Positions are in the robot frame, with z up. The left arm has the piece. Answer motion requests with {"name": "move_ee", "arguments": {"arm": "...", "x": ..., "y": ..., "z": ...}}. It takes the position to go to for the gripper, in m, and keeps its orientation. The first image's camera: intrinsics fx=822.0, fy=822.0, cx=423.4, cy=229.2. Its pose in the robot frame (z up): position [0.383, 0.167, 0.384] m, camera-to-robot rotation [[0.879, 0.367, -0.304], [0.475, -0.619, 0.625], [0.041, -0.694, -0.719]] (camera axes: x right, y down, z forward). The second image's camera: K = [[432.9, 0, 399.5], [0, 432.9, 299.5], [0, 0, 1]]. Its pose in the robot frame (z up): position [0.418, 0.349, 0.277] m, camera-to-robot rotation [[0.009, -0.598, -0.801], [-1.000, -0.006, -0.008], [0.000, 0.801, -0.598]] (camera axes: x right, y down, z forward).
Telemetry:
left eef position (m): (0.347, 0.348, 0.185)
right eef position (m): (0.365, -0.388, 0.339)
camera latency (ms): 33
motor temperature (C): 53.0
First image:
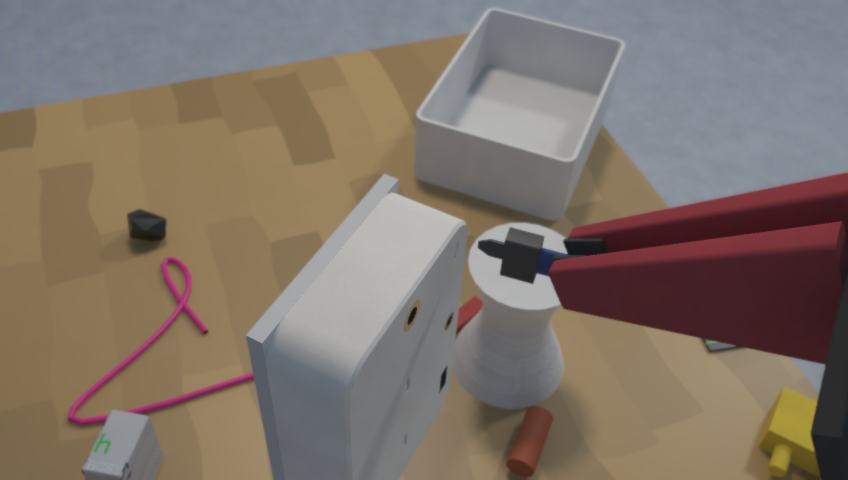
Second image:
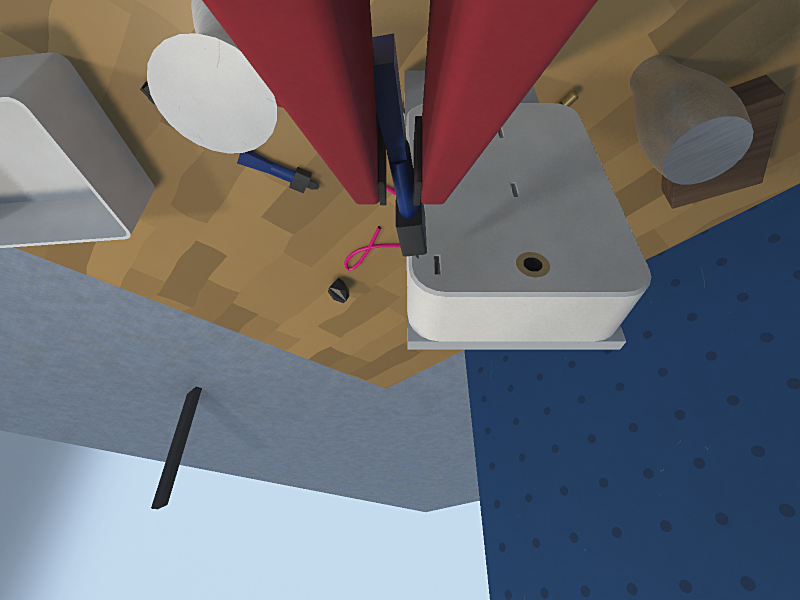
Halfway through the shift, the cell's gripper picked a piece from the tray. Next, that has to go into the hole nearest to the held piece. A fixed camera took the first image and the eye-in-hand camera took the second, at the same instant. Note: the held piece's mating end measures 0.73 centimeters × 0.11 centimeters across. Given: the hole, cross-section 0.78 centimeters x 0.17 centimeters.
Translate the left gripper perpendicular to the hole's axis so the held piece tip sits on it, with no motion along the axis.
{"name": "move_ee", "arguments": {"arm": "left", "x": 0.347, "y": 0.342, "z": 0.185}}
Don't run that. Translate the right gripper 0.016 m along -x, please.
{"name": "move_ee", "arguments": {"arm": "right", "x": 0.349, "y": -0.388, "z": 0.339}}
